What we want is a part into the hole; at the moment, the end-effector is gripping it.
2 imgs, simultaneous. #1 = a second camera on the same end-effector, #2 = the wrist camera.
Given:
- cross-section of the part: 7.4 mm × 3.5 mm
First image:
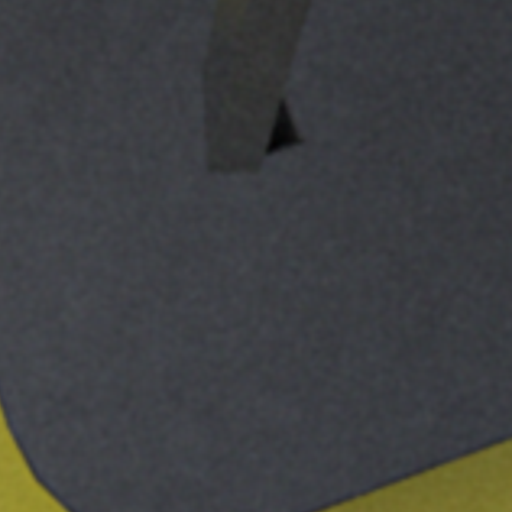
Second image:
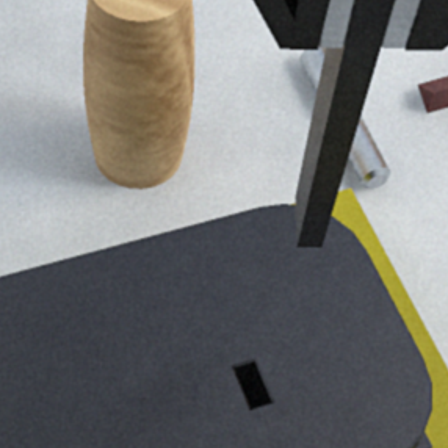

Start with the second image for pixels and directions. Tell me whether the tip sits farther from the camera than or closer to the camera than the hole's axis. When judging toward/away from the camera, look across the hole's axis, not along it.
farther

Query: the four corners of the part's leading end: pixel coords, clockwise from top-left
(294, 197), (319, 197), (321, 247), (296, 247)

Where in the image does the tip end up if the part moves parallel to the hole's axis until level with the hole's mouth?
(279, 348)

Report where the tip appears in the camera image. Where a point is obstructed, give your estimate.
(308, 222)

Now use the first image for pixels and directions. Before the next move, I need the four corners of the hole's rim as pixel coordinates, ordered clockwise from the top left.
(225, 68), (266, 53), (299, 139), (258, 154)

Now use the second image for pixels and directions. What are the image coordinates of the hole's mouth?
(253, 383)

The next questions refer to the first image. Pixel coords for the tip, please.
(230, 120)

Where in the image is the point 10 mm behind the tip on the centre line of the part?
(245, 63)

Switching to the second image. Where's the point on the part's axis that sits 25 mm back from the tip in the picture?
(327, 144)

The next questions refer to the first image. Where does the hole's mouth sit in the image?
(262, 103)

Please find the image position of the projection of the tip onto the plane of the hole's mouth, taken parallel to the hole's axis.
(208, 181)

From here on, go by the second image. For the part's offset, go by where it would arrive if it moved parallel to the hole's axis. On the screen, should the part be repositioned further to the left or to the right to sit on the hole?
It should be repositioned further to the left.

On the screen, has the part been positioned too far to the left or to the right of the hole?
It has been positioned too far to the right.

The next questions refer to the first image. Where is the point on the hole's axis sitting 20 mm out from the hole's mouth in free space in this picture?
(279, 64)

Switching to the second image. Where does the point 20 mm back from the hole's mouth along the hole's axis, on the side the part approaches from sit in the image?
(265, 321)

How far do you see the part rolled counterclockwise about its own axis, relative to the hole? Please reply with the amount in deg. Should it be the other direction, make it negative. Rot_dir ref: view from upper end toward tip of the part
-19

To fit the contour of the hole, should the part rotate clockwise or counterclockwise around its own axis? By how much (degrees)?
19 deg counterclockwise

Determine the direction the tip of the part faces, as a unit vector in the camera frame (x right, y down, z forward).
[-0.05, 0.43, 0.90]

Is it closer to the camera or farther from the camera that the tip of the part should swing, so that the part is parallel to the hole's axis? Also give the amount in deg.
13 deg closer

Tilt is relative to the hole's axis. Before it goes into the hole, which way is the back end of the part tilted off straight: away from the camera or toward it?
The back end is tilted 13° toward the camera.
